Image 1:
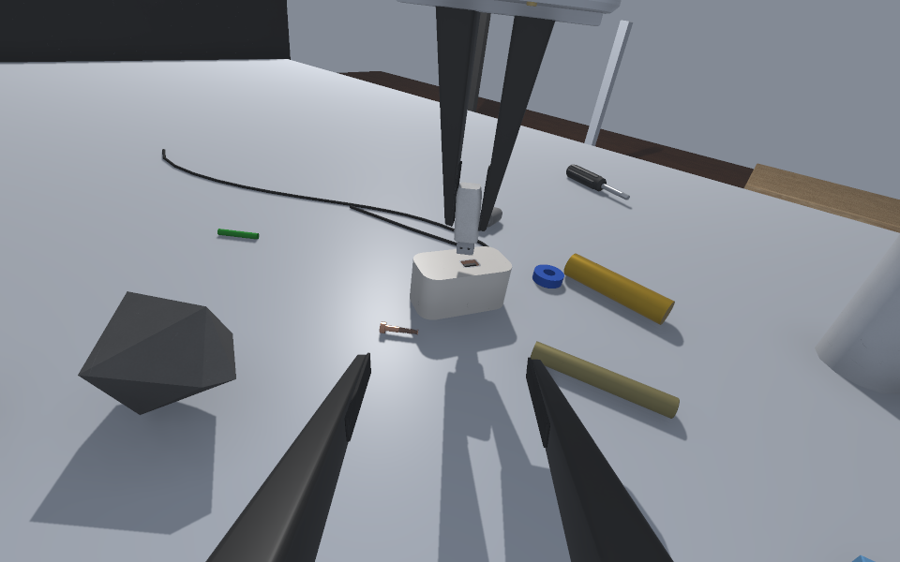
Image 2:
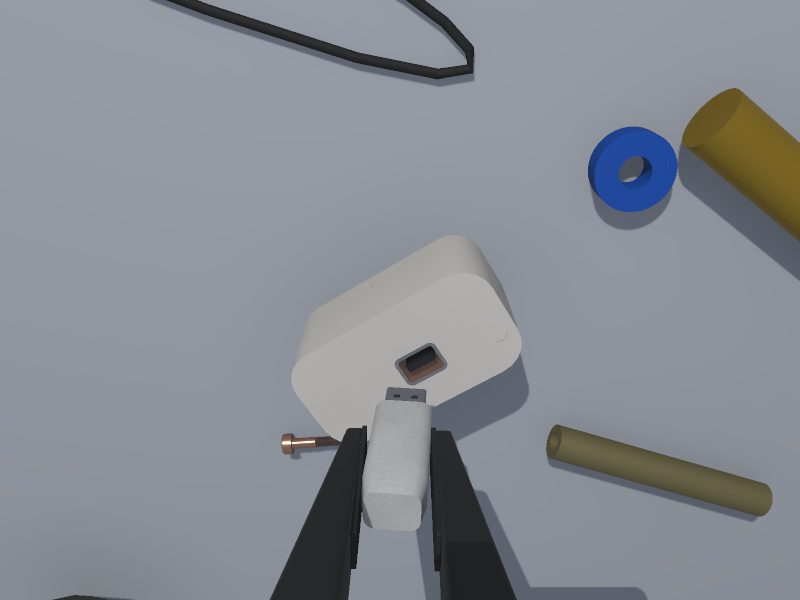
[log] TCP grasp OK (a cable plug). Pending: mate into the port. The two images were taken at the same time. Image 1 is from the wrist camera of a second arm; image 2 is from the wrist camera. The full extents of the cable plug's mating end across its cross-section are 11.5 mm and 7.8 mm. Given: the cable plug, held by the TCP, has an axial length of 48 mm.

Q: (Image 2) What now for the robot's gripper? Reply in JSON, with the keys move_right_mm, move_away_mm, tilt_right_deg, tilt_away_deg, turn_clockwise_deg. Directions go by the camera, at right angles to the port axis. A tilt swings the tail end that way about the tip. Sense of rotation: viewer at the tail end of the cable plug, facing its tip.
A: {"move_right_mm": 4.8, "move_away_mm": -5.0, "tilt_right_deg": 5, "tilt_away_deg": 0, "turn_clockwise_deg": -33}
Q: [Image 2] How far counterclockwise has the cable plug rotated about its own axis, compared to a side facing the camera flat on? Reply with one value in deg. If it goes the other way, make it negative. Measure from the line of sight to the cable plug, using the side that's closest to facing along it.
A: 4.7
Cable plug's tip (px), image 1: (465, 251)
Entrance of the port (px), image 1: (470, 263)
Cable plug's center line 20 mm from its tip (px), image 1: (467, 225)
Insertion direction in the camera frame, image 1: [-0.12, 0.84, 0.54]
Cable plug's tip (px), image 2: (406, 399)
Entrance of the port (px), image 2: (421, 364)
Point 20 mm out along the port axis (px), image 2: (423, 400)
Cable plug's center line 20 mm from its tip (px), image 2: (401, 439)
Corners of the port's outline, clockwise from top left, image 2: (396, 363), (431, 344), (445, 365), (411, 383)
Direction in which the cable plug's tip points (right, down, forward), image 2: [0.09, -0.41, 0.91]
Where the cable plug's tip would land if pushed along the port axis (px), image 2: (405, 379)
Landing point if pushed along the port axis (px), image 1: (462, 265)
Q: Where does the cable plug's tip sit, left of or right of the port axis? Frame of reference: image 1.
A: Left
